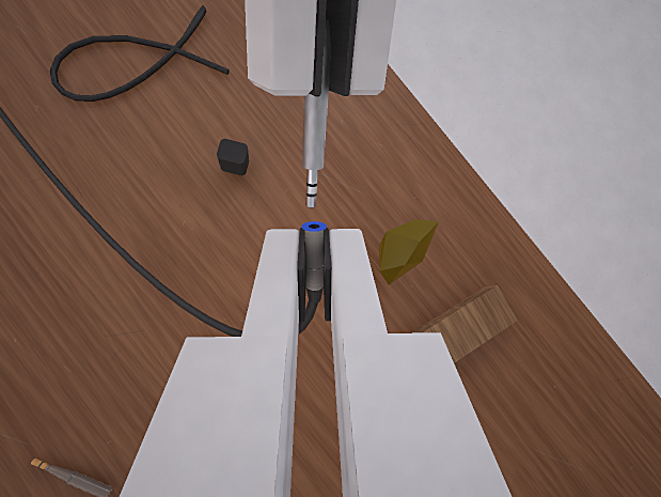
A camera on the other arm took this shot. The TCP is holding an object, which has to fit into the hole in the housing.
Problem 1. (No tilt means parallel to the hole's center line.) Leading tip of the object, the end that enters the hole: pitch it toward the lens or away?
Toward the lens

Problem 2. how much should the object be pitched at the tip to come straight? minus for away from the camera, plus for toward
+5.4°

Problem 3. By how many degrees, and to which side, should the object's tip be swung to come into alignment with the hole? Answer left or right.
3.4 degrees, right

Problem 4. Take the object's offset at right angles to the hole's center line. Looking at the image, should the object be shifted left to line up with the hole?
No

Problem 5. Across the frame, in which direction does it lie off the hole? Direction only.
left

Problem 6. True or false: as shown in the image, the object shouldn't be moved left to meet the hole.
True
